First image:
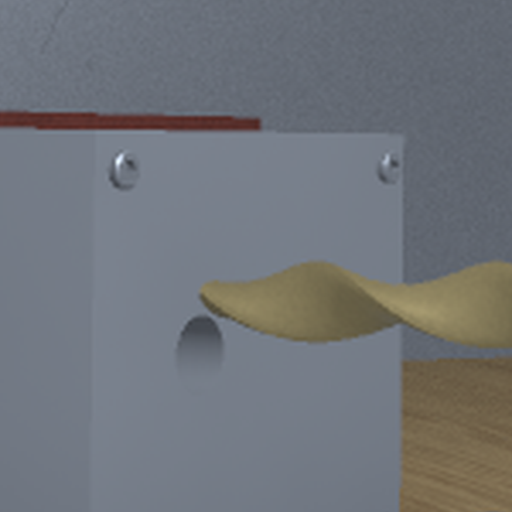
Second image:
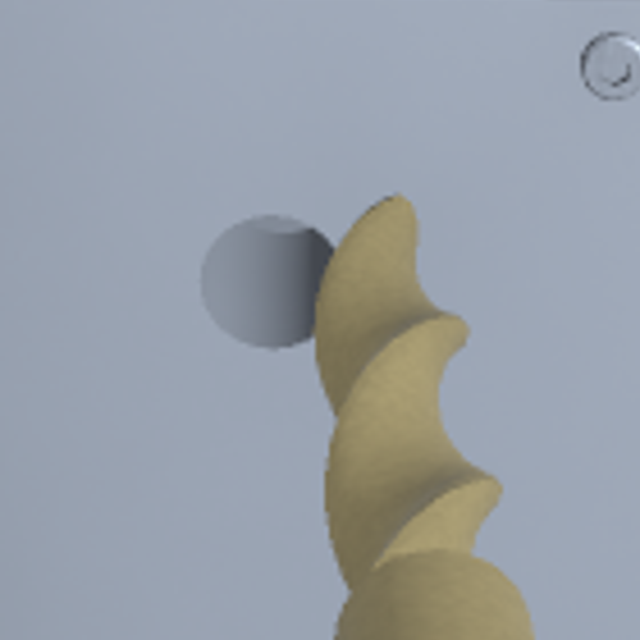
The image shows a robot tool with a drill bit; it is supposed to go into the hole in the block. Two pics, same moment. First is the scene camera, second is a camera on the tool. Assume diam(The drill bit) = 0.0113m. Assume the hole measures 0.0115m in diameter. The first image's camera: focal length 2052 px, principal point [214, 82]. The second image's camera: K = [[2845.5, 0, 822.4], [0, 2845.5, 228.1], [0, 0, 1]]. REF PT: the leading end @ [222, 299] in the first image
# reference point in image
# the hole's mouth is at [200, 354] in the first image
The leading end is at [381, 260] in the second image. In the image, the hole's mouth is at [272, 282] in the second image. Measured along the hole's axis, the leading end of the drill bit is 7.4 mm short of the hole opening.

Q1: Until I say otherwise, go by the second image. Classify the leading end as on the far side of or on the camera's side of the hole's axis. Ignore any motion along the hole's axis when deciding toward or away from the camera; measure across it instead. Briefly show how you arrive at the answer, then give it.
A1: The second image: leading end at [381, 260], hole at [272, 282]
The first image: leading end at [222, 299], hole at [200, 354]
Let g be the gap along the axis, d the offset away from the second image's camera, and s the offset to the right in the second image
s ≈ 8.5 mm
In the second image it looks -2.5 mm out along the axis: 0.35 g + 0.94 d - 0.05 s = -2.5
In the first image it looks 2.5 mm out along the axis: 0.8 g + 0.6 d - 0.05 s = 2.5
Solving: g = 7.4 mm, d = -5.0 mm
Final answer: camera's side

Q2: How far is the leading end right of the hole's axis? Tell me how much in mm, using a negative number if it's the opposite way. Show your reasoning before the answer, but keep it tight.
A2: Leading end at [381, 260], hole at [272, 282]
Gap along the axis ≈ 7.4 mm
Pushed straight in, it lands at [381, 229]
Its miss has a component of 106.5 px right
Scale that way ≈ 12.56 px/mm
Offset = 106.5 / 12.56 = 8.5 mm
Final answer: 8.5

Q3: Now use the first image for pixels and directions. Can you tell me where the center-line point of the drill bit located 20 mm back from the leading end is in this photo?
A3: [340, 301]

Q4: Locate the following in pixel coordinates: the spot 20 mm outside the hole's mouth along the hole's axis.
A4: [313, 365]

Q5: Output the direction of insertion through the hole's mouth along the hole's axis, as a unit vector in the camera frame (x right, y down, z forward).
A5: [-0.80, 0.01, 0.60]

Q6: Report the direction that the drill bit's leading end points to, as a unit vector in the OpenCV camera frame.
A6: [-0.80, 0.05, 0.60]

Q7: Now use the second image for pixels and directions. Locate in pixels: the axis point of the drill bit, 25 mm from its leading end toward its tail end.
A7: [398, 380]

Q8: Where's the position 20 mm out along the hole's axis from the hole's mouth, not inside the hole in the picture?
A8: [263, 375]

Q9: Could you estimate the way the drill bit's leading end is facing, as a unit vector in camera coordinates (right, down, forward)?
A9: [-0.19, -0.33, 0.93]

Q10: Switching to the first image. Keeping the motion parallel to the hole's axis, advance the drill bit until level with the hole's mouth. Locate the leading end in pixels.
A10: [181, 296]

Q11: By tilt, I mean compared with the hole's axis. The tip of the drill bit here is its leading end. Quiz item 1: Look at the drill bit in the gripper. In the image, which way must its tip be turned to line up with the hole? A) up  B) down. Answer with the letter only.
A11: A

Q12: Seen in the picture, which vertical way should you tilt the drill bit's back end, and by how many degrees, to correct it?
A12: Down, 2°
